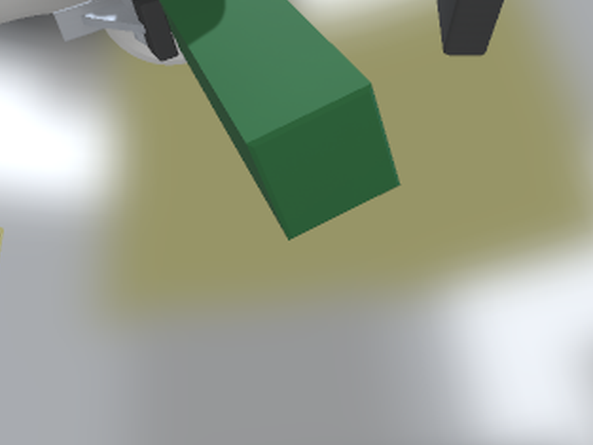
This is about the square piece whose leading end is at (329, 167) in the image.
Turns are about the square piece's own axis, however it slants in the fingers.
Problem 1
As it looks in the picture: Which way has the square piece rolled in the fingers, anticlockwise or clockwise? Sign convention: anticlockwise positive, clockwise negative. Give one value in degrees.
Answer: 7
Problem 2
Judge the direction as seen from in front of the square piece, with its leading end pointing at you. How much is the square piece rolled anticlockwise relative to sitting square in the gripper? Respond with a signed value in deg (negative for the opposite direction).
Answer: 7
